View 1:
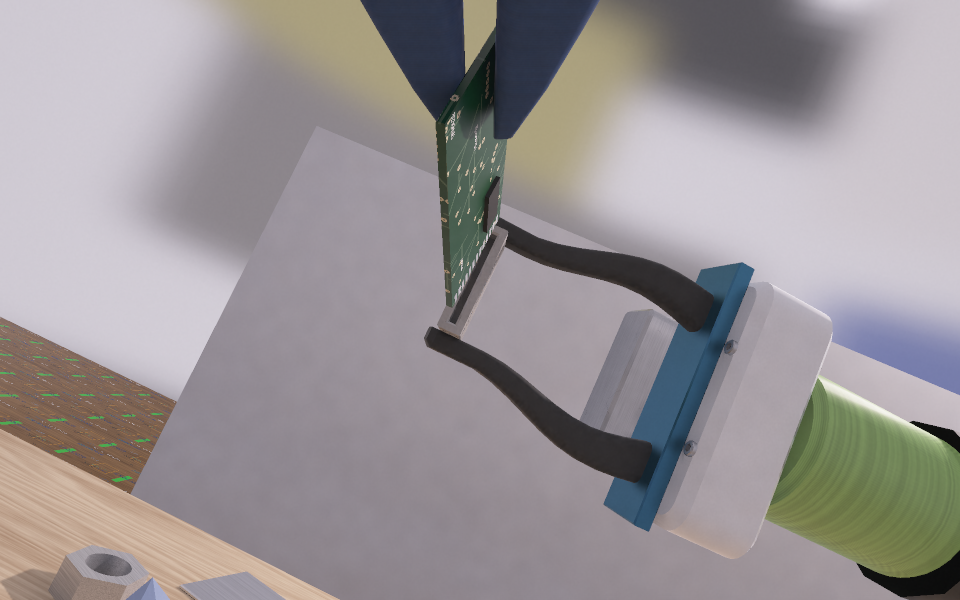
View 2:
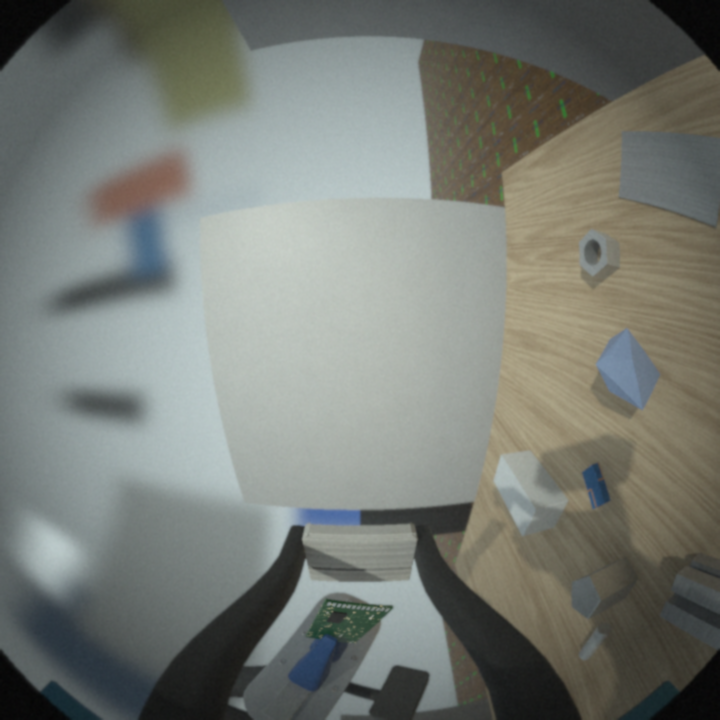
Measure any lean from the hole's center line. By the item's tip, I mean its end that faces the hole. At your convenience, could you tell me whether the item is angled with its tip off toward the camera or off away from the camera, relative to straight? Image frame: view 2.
Toward

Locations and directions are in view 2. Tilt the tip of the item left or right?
Left
